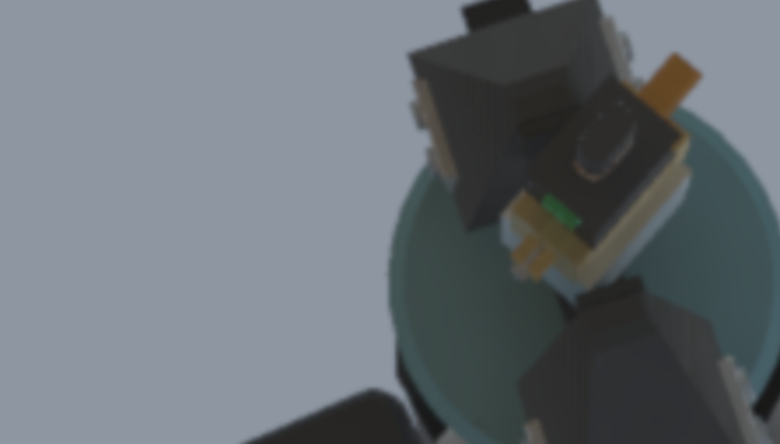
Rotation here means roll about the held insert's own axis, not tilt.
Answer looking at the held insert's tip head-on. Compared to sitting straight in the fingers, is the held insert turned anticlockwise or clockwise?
Anticlockwise
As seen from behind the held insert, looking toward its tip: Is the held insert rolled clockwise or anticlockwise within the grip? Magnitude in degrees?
Clockwise, 31°
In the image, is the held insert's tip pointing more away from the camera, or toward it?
Toward
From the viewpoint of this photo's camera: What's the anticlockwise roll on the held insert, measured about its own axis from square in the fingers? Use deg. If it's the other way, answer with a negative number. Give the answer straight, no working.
31
